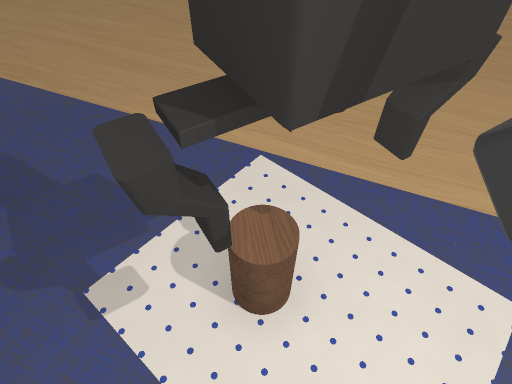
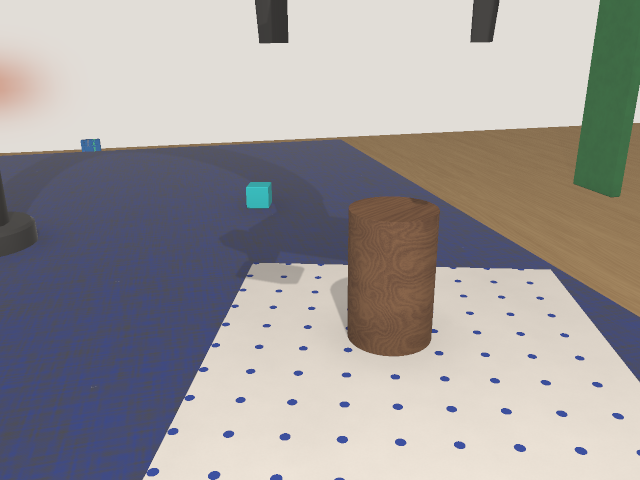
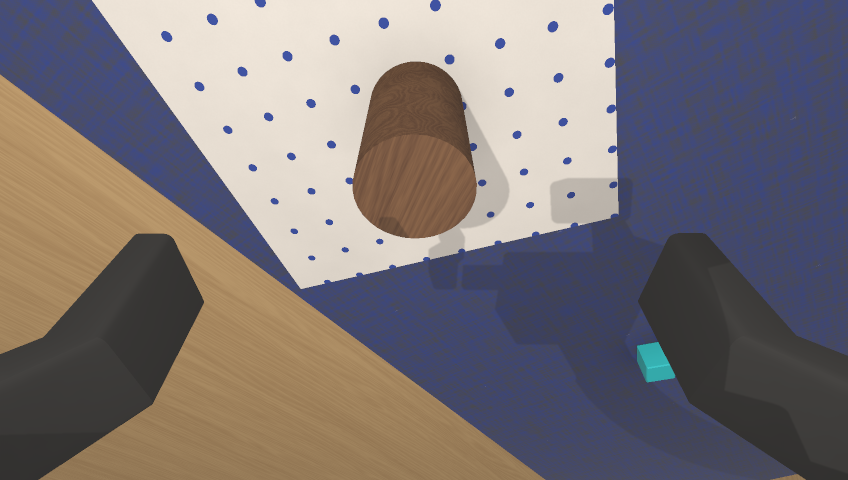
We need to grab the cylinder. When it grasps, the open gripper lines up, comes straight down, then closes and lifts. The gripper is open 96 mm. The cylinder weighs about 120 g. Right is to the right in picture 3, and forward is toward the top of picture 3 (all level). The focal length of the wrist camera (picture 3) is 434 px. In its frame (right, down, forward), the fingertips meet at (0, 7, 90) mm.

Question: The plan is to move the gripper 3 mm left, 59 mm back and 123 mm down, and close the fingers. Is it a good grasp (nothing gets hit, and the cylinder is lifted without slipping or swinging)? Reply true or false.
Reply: true

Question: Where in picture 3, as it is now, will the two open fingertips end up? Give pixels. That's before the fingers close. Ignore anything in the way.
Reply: (322, 183) and (510, 183)

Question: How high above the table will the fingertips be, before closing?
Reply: 58 mm
